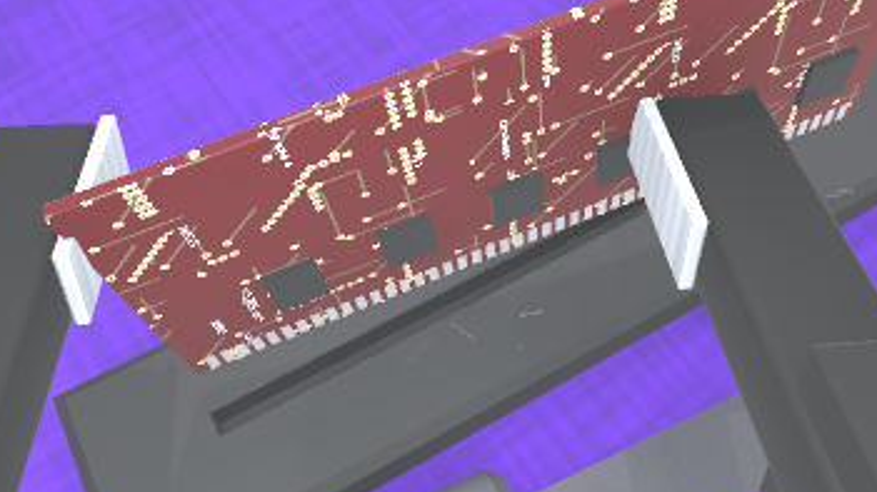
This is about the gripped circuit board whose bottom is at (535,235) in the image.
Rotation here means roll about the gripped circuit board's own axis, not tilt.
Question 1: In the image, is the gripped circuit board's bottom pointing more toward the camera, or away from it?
away
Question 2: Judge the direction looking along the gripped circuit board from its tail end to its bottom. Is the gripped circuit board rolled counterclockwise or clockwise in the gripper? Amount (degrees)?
17° counterclockwise
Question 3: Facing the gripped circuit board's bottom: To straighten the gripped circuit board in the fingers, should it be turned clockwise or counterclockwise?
counterclockwise
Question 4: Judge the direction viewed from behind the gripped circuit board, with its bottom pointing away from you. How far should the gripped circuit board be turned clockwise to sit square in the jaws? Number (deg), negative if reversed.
17
